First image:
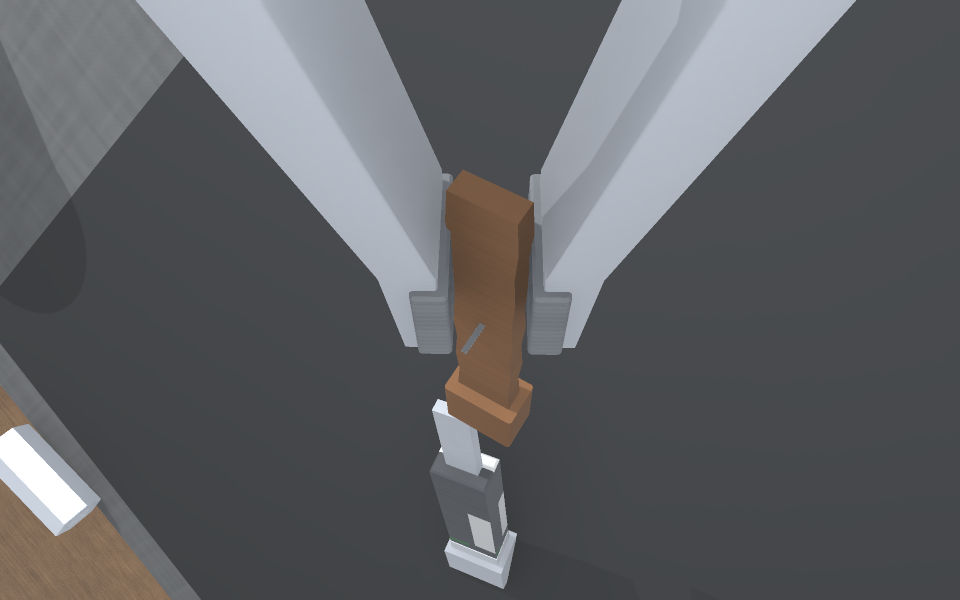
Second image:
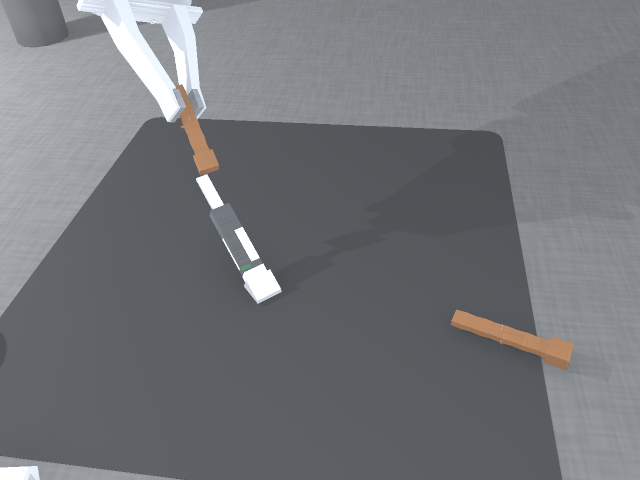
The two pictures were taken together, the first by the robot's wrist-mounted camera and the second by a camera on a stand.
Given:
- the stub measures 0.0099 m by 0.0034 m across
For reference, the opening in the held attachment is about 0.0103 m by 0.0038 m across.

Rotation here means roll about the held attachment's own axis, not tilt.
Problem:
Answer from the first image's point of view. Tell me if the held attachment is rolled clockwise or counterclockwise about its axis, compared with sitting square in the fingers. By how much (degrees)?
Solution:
30 degrees clockwise
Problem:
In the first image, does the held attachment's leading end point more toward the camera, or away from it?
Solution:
away
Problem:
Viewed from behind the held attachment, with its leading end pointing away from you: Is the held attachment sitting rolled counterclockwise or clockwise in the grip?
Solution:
clockwise
